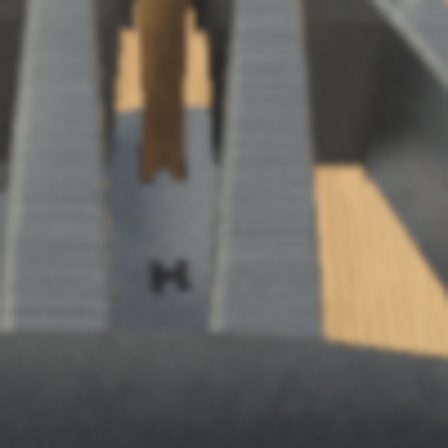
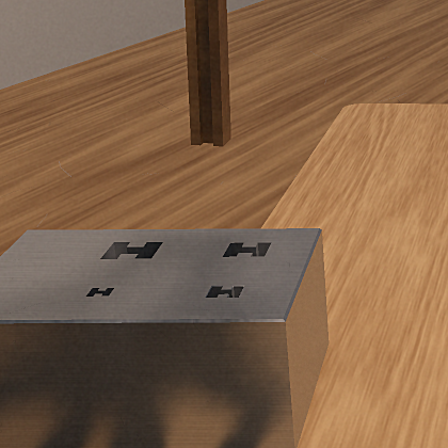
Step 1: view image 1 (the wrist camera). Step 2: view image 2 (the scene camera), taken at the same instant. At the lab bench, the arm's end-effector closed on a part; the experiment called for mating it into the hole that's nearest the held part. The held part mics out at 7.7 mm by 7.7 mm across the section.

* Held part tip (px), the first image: [162, 163]
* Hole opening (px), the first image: [169, 275]
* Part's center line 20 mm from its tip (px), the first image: [163, 89]
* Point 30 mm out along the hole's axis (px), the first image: [164, 191]
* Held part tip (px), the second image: [211, 141]
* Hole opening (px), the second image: [225, 291]
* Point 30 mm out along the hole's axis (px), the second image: [214, 175]
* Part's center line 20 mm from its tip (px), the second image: [208, 57]
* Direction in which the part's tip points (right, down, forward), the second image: [-0.04, 0.93, 0.37]
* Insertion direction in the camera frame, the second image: [0.01, 0.92, 0.38]
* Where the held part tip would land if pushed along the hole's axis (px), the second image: [225, 291]
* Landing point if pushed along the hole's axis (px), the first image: [169, 275]
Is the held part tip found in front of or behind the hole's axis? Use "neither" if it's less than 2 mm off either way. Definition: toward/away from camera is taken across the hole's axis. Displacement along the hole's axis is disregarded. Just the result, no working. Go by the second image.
neither
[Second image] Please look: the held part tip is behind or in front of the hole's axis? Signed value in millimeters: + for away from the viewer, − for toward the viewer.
0.0
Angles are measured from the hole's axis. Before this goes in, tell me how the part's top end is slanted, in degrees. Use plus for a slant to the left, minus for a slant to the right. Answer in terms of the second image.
-3°
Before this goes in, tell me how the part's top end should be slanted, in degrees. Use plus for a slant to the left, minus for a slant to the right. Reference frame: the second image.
+3°
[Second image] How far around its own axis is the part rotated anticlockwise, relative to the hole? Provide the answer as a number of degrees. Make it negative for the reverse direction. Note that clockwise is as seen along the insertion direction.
-3
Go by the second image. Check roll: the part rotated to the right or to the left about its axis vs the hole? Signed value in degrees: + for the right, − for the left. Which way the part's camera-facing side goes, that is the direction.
-3
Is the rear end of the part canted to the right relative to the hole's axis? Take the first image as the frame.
Yes
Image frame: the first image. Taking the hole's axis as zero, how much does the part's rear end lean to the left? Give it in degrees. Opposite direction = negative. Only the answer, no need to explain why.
-3
